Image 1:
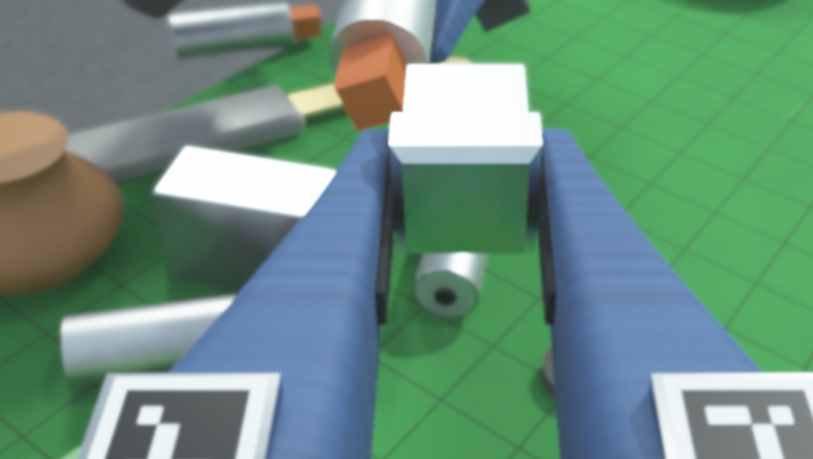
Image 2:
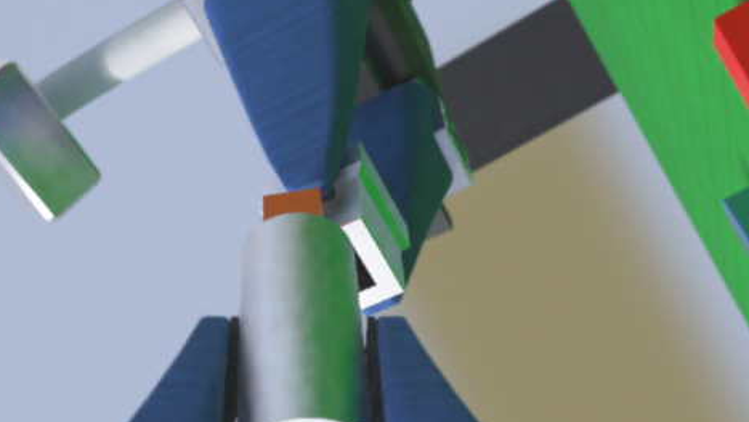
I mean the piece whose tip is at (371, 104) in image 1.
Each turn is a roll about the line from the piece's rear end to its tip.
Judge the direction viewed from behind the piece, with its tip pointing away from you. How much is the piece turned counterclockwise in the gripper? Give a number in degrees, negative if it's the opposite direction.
+8
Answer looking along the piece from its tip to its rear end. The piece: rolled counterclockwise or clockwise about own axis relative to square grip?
Clockwise
